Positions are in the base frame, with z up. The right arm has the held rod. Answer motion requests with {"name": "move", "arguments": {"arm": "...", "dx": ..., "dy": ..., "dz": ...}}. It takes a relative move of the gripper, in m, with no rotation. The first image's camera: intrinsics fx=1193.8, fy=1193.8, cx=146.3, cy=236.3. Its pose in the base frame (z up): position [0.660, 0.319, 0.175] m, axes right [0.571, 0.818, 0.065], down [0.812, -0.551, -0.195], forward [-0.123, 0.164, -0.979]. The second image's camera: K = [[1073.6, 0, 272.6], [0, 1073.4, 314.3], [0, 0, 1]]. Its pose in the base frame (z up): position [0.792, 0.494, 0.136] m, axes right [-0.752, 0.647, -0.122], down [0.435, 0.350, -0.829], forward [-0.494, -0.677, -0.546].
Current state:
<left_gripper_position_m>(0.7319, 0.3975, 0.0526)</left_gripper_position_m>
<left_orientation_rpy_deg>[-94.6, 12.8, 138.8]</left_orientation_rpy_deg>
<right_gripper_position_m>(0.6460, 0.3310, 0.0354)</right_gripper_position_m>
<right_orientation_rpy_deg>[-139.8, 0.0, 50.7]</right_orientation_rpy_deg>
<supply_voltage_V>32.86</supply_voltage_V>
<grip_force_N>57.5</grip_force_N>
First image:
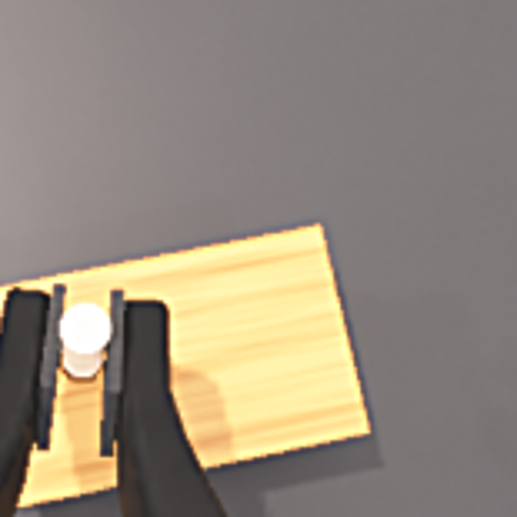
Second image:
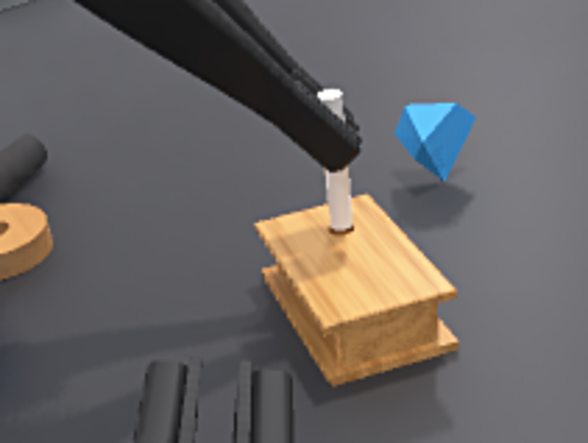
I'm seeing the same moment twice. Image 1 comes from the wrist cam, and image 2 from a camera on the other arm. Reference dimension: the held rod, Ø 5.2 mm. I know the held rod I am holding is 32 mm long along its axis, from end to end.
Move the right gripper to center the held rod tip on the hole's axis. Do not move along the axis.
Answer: {"name": "move", "arguments": {"arm": "right", "dx": 0.0001, "dy": -0.0001, "dz": 0.0000}}
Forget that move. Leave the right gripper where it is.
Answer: {"name": "move", "arguments": {"arm": "right", "dx": 0.0000, "dy": 0.0000, "dz": 0.0000}}
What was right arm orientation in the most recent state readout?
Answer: [-139.8, 0.0, 50.7]
